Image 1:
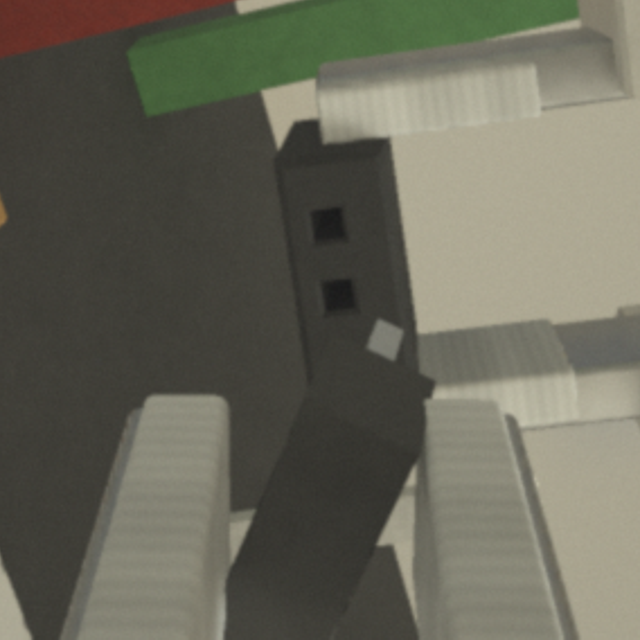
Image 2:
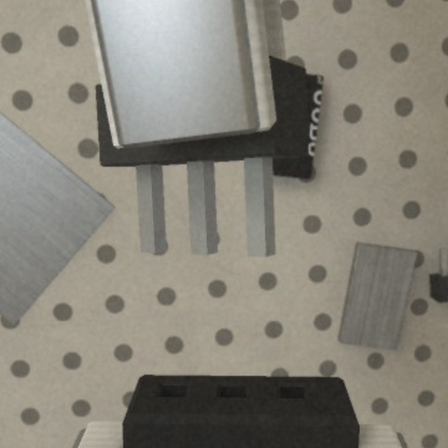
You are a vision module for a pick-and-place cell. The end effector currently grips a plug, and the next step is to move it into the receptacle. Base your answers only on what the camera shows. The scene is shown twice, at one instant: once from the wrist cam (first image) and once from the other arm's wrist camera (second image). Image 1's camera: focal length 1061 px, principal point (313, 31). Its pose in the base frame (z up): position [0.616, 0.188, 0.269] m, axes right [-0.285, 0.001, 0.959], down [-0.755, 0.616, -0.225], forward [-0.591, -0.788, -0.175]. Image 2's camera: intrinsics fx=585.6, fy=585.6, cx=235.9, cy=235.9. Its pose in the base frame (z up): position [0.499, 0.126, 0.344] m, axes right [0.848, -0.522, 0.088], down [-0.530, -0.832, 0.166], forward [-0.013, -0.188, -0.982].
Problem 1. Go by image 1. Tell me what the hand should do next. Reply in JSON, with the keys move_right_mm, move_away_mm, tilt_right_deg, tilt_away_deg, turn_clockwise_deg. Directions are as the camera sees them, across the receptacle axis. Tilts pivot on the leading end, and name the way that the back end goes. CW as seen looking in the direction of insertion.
{"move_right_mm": -4.4, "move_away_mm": -4.4, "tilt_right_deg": 7, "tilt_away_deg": -5, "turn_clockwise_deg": -30}

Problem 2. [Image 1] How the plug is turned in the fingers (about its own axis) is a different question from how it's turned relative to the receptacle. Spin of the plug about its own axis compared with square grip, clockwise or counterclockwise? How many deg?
Clockwise, 21°
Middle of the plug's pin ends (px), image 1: (353, 409)
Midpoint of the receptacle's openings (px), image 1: (337, 296)
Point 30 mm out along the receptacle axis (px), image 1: (324, 376)
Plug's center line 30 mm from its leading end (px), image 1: (303, 552)
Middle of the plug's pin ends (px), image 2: (204, 253)
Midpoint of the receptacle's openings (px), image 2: (233, 389)
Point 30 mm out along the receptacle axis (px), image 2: (234, 244)
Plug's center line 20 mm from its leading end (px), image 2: (199, 144)
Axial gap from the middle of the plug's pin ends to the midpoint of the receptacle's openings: 29.1 mm
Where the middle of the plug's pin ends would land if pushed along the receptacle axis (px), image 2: (205, 396)
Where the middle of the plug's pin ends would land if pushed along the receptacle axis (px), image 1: (361, 326)

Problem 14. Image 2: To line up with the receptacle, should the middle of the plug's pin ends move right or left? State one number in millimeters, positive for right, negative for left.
5.5
